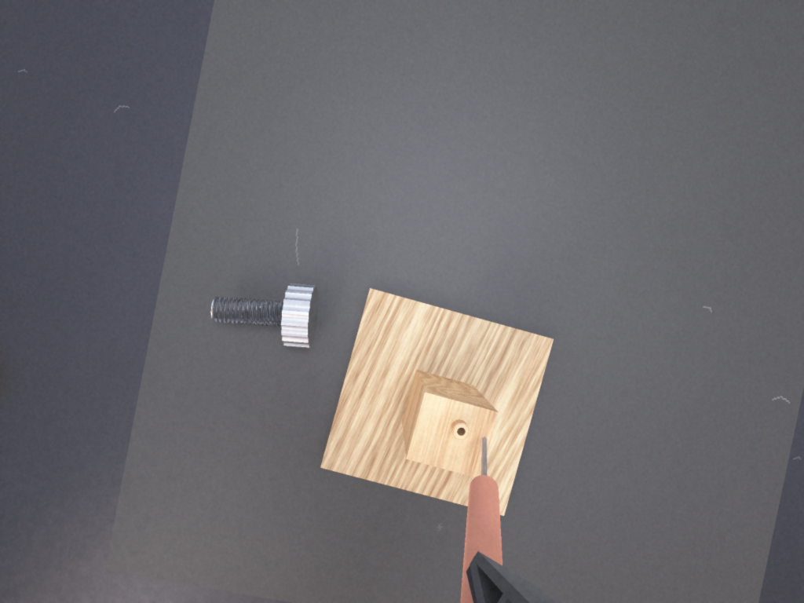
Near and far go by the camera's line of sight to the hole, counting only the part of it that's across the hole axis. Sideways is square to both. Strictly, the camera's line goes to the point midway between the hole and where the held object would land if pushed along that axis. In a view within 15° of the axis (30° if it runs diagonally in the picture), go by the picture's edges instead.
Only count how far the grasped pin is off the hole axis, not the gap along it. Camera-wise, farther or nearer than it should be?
Farther

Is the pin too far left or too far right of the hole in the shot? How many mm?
Right, 6.2 mm

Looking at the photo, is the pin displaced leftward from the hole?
No

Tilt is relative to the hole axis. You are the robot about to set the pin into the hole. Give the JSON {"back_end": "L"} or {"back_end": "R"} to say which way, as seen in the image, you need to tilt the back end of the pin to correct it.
{"back_end": "R"}

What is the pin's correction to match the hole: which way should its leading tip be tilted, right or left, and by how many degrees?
Left, 12 degrees
